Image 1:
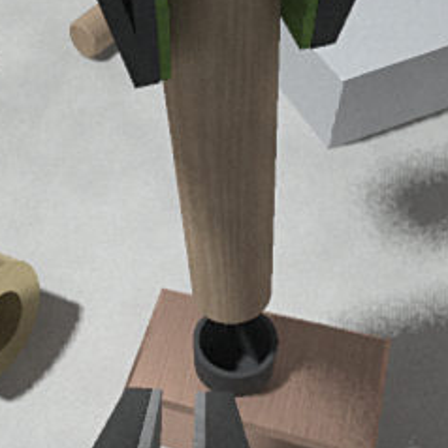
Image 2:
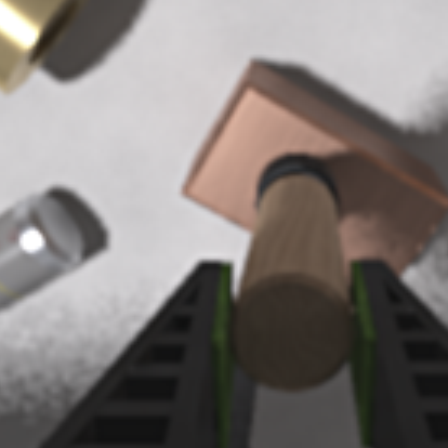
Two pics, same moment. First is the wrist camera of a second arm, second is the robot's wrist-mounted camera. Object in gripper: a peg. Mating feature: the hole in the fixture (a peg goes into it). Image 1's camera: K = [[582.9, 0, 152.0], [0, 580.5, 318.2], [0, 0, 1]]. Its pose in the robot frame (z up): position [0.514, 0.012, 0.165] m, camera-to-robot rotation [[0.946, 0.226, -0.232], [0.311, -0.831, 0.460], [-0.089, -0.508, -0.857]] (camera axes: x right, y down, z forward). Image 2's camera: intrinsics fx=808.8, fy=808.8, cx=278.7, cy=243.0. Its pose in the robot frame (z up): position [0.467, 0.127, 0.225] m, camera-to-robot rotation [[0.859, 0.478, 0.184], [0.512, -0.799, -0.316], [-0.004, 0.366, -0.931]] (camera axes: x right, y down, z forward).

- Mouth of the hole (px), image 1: (235, 339)
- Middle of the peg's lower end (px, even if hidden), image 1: (231, 294)
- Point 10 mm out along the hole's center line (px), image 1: (236, 317)
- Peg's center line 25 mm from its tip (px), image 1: (227, 208)
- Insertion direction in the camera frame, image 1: [0.09, 0.51, 0.86]
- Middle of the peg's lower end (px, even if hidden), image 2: (297, 212)
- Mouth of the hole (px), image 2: (297, 205)
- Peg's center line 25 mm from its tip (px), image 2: (295, 241)
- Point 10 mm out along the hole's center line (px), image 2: (298, 219)
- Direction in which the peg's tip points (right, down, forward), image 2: [0.03, -0.26, 0.97]
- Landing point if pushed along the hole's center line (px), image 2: (296, 191)
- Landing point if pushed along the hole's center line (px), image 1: (230, 327)
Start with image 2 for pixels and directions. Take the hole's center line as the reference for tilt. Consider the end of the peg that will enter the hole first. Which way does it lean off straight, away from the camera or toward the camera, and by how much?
Away from the camera, 7°
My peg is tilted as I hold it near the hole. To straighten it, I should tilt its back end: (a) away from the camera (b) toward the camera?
a
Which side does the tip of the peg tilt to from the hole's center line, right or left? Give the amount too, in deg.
1° right
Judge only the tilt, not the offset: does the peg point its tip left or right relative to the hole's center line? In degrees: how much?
1° right
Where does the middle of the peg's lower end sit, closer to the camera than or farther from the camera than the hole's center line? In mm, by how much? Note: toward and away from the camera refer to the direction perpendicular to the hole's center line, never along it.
3.3 mm closer
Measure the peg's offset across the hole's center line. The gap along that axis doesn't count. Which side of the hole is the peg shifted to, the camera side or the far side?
The camera side, 3.3 mm.
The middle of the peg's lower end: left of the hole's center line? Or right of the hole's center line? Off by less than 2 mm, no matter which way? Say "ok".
ok
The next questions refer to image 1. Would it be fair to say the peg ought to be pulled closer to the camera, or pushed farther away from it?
pulled
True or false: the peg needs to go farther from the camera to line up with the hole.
False
